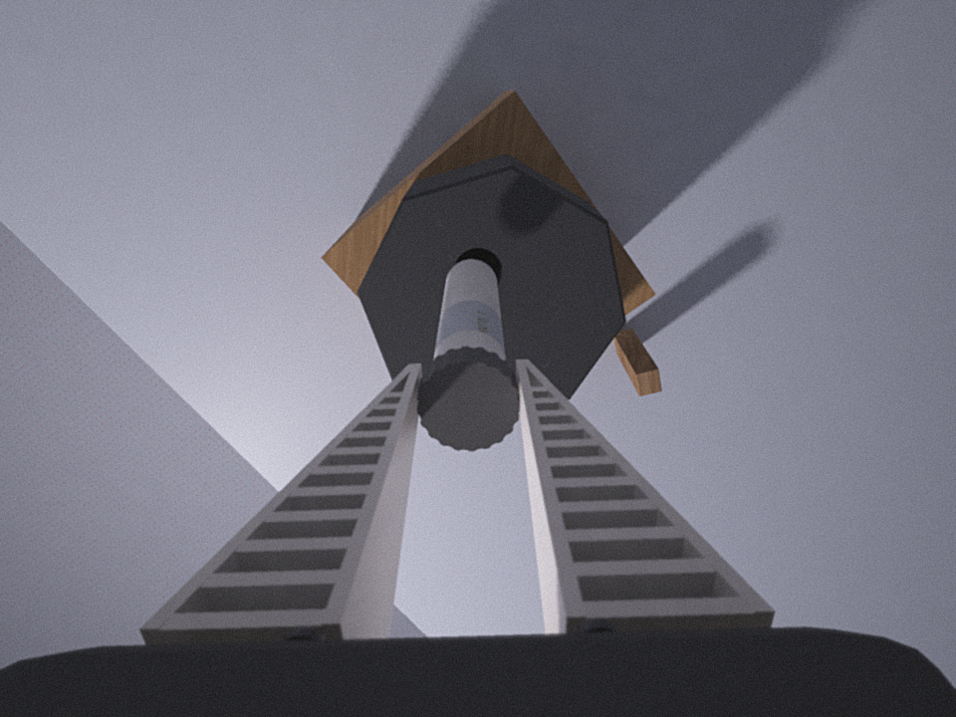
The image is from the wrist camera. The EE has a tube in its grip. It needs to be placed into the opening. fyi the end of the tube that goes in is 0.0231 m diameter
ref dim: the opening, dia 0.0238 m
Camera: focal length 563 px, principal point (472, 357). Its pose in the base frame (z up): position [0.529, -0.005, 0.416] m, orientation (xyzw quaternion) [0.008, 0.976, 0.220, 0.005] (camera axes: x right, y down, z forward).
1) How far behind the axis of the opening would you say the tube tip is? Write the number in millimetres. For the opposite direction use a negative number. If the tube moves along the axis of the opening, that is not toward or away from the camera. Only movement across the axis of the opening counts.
0.0

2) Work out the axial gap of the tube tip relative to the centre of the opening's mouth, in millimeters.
18.1 mm

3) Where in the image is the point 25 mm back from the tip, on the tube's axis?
(471, 302)

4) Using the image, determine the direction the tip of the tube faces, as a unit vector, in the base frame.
[0.00, 0.00, -1.00]

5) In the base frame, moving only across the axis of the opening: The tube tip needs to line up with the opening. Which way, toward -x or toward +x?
-x

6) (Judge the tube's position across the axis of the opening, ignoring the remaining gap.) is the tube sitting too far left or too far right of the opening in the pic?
too far left

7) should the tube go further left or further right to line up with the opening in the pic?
further right

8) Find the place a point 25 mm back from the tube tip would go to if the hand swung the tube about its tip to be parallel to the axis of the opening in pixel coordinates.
(471, 302)

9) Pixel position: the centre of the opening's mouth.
(478, 272)

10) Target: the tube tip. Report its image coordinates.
(471, 283)

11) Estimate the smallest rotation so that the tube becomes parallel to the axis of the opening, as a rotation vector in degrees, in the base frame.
[0, 0, 0]

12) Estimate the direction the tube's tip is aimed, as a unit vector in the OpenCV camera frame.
[0.00, -0.43, 0.90]

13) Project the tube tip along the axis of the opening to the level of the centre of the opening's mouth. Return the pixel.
(471, 272)

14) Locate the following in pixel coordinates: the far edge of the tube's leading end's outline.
(471, 305)

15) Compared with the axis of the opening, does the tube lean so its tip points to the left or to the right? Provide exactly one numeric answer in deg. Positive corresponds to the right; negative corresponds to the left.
0
